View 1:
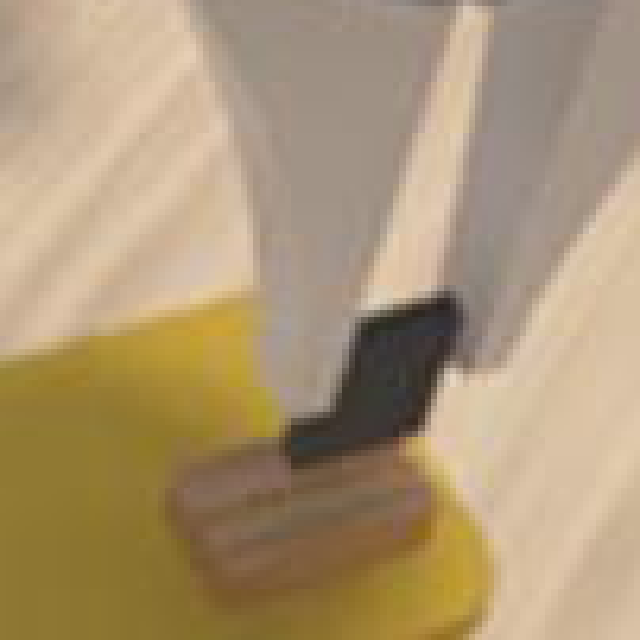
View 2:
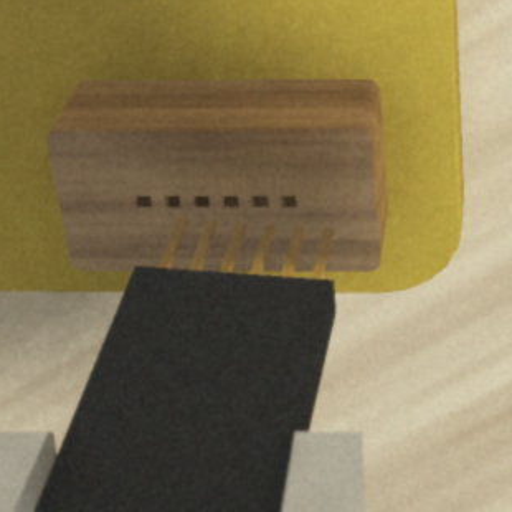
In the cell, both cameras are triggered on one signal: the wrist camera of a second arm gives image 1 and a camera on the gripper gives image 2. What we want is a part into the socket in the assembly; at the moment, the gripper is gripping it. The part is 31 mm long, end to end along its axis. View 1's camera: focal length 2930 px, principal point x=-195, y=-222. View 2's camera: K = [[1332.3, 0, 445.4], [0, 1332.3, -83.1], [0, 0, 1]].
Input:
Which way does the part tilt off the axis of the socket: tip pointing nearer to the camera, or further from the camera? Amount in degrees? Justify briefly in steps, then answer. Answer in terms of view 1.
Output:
Tip at x=341, y=474
30 mm back along its center line: x=388, y=327
If it were straight, that would be at x=389, y=302
The difference has a component of 22.9 px nearer to the camera
At about 7.07 px/mm, that's 22.9 / 7.07 = 3.2 mm
Its tail end leans asin(3.2 / 30) = 6° that way, so its tip points further from the camera
Answer: 6° further
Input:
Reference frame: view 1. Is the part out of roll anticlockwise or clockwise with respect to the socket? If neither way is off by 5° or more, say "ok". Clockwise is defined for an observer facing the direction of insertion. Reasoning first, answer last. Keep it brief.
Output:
Across its tip, its midline runs from x=287, y=491 to x=394, y=458
Matched to the socket, that would run from x=288, y=492 to x=393, y=456
So it's rolled about 2° clockwise
Answer: ok
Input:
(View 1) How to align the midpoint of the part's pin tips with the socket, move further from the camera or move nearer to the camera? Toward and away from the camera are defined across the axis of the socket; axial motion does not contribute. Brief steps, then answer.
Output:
View 1: tip at x=341, y=474, socket at x=305, y=486
View 2: tip at x=255, y=226, socket at x=216, y=202
Let g be the gap along the axis, d the offset away from view 1's camera, and s the offset to the right in view 1
s ≈ 3.4 mm
In view 1 it looks 2.4 mm out along the axis: 0.62 g + 0.78 d - 0.01 s = 2.4
In view 2 it looks 0.9 mm out along the axis: 0.63 g - 0.73 d + 0.27 s = 0.9
Solving: g = 1.9 mm, d = 1.6 mm
Answer: Nearer
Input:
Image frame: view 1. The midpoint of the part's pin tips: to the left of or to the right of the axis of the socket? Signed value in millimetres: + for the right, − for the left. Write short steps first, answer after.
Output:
Tip at x=341, y=474, socket at x=305, y=486
Gap along the axis ≈ 1.8 mm
Pushed straight in, it lands at x=338, y=484
Its miss has a component of 31.1 px to the right
Scale that way ≈ 9.06 px/mm
Offset = 31.1 / 9.06 = 3.4 mm
Answer: 3.4
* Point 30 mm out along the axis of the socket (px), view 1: x=351, y=315
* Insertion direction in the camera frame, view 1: [-0.05, 0.76, 0.64]
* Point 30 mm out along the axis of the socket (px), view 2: x=122, y=485
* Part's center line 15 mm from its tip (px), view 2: x=211, y=366
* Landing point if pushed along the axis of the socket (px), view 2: x=259, y=212
